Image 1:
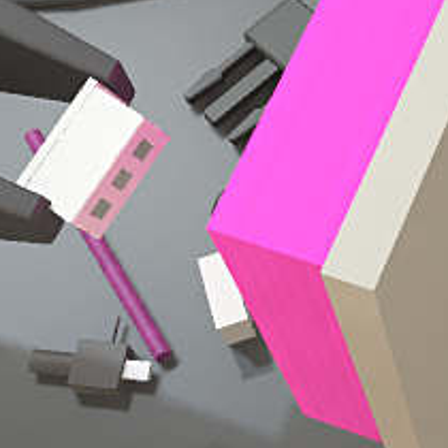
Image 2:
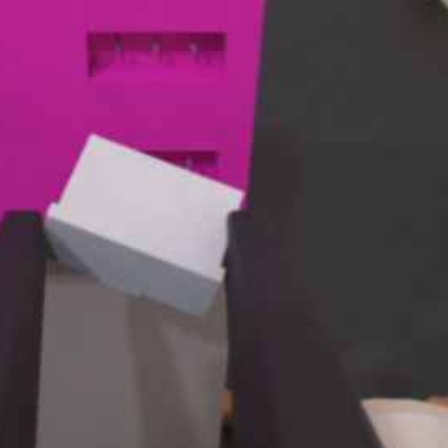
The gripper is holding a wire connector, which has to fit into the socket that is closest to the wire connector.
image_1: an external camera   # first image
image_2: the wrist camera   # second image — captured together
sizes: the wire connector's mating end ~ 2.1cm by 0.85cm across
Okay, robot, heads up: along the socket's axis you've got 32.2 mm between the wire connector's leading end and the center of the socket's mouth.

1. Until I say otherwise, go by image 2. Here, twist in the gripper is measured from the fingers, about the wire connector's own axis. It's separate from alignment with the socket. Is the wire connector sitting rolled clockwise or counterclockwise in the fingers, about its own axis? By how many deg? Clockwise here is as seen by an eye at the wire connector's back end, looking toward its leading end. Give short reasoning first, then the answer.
Across its leading end, its midline runs from (86, 152) to (235, 209)
Square in the fingers, that would run from (85, 162) to (238, 199)
So it's rolled about 12° clockwise
=> 12° clockwise
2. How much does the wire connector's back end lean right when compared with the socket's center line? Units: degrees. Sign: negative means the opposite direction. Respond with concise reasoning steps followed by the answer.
Leading end at (161, 180)
10 mm back along its center line: (138, 238)
If it were straight, that would be at (162, 232)
The difference has a component of 24.8 px left
At about 7.98 px/mm, that's 24.8 / 7.98 = 3.1 mm
Its back end leans asin(3.1 / 10) = 18° that way, so its leading end points right
=> -18
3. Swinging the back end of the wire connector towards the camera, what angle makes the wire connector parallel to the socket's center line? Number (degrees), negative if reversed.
9
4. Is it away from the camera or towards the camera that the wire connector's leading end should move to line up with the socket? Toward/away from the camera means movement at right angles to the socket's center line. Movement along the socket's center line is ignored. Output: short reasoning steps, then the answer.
Image 2: leading end at (161, 180), socket at (156, 57)
Image 1: leading end at (122, 179), socket at (299, 241)
Let g be the gap along the axis, d the offset away from image 2's camera, and s the offset to the right in image 2
s ≈ 0.2 mm
In image 2 it looks 16.2 mm out along the axis: 0.55 g + 0.83 d = 16.2
In image 1 it looks 31.1 mm out along the axis: 0.95 g - 0.29 d + 0.12 s = 31.1
Solving: g = 32.2 mm, d = -1.8 mm
=> Away
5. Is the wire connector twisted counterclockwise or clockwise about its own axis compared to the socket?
Clockwise
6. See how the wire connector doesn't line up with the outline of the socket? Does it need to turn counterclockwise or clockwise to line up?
counterclockwise
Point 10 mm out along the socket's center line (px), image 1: (244, 223)
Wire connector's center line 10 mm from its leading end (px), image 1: (84, 153)
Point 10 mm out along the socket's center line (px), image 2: (157, 94)
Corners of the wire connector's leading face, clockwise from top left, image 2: (91, 132), (244, 190), (227, 226), (81, 171)
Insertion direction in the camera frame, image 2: [0.00, -0.65, 0.76]
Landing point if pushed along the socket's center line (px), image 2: (157, 46)
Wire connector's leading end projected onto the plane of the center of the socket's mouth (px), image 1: (297, 236)
